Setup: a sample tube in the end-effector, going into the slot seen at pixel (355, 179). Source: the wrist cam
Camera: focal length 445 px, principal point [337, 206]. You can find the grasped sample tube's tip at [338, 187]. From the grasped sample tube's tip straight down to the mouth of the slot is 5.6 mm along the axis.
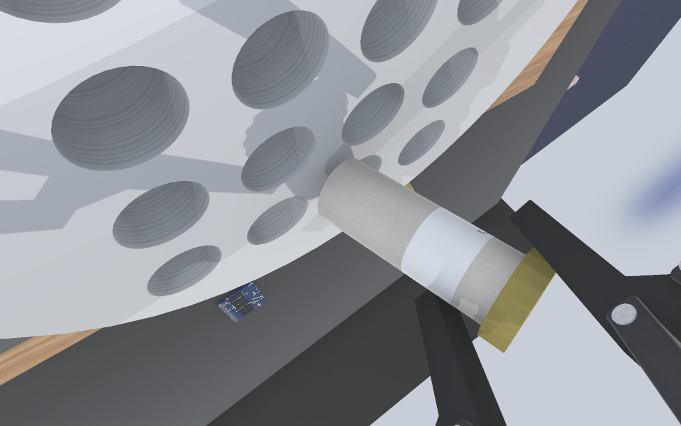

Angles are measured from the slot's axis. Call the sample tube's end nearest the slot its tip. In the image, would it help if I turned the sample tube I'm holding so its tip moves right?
Yes
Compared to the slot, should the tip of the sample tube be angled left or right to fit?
Right.
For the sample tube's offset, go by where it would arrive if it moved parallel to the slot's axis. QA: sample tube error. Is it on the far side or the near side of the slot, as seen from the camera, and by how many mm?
Near side, 18.0 mm
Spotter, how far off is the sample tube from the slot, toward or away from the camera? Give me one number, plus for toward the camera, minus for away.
+18.0 mm
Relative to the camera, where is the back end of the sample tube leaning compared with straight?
Toward the camera
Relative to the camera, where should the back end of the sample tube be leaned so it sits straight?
Away from the camera
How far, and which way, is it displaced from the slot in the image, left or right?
7.6 mm left
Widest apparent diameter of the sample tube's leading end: 61 px
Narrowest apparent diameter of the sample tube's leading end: 29 px
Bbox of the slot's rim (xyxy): [329, 154, 381, 202]
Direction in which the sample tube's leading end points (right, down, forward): [-0.75, -0.49, 0.45]
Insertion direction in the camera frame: [-0.59, -0.72, 0.36]
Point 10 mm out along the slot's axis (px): [370, 195]
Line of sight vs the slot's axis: 67°
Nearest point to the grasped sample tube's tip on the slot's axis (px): [363, 188]
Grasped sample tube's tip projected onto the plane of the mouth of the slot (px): [330, 177]
